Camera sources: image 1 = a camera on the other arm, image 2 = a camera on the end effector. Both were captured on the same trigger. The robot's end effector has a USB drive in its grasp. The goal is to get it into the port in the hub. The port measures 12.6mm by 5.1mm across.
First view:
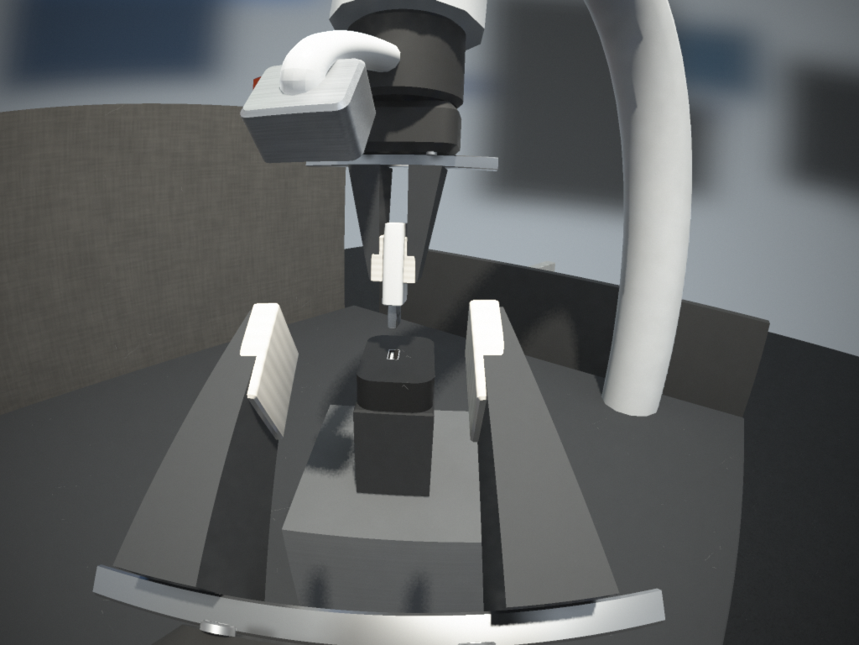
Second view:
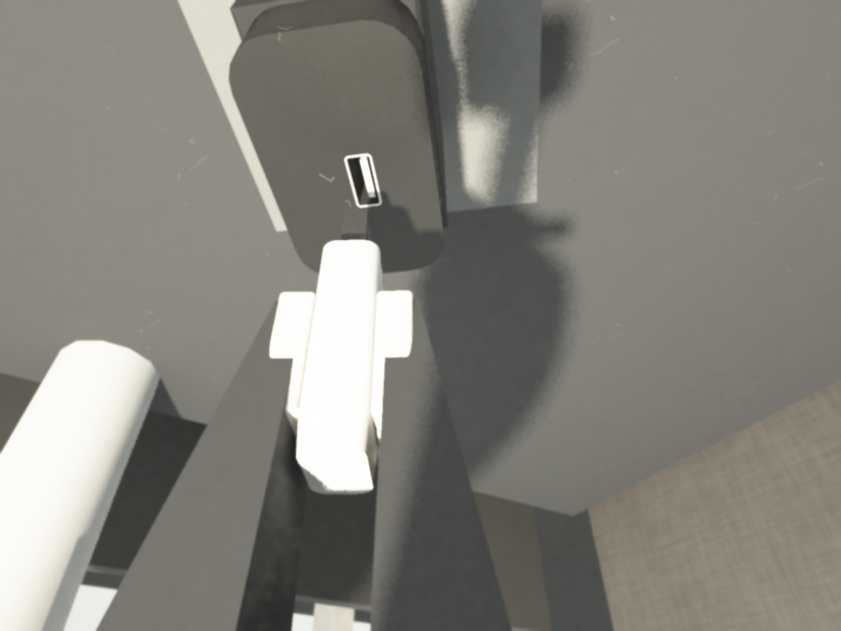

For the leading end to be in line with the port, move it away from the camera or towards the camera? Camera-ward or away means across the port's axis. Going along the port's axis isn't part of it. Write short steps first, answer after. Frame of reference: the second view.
The second view: leading end at (359, 229), port at (363, 181)
The first view: leading end at (394, 325), port at (393, 354)
Let g be the gap along the axis, d the offset away from the second view's camera, and s the offset to the right in the second view
s ≈ 0.3 mm
In the second view it looks 9.6 mm out along the axis: 0.56 g + 0.83 d = 9.6
In the first view it looks 14.9 mm out along the axis: 0.92 g + 0.36 d + 0.15 s = 14.9
Solving: g = 15.8 mm, d = 0.9 mm
So: towards
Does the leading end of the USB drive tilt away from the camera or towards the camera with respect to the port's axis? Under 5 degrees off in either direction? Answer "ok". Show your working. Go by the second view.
Leading end at (359, 229)
50 mm back along its center line: (337, 462)
If it were straight, that would be at (331, 454)
The difference has a component of 8.0 px away from the camera
At about 3.3 px/mm, that's 8.0 / 3.3 = 2.4 mm
Its rear end leans asin(2.4 / 50) = 3° that way, so its leading end points towards the camera
So: ok
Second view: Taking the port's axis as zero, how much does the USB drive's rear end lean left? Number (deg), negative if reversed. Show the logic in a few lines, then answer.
Leading end at (359, 229)
50 mm back along its center line: (337, 462)
If it were straight, that would be at (331, 454)
The difference has a component of 7.2 px right
At about 7.08 px/mm, that's 7.2 / 7.08 = 1.0 mm
Its rear end leans asin(1.0 / 50) = 1° that way, so its leading end points left
So: -1
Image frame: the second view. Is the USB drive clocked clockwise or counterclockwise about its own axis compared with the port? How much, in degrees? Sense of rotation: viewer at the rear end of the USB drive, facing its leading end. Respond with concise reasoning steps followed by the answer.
Across its leading end, its midline runs from (348, 229) to (370, 229)
Matched to the port, that would run from (348, 231) to (370, 228)
So it's rolled about 8° clockwise
So: 8 degrees clockwise
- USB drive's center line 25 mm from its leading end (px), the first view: (395, 276)
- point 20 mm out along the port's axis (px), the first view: (394, 317)
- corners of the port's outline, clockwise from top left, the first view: (389, 349), (399, 350), (397, 359), (387, 359)
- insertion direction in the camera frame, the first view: [-0.05, 0.95, 0.32]
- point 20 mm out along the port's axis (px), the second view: (356, 239)
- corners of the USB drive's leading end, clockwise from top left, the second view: (344, 206), (367, 206), (372, 251), (351, 251)
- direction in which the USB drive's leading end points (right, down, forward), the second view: [-0.01, -0.77, 0.63]
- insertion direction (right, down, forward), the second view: [0.01, -0.74, 0.67]
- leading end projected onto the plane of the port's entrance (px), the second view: (364, 185)
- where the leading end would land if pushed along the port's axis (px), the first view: (393, 353)
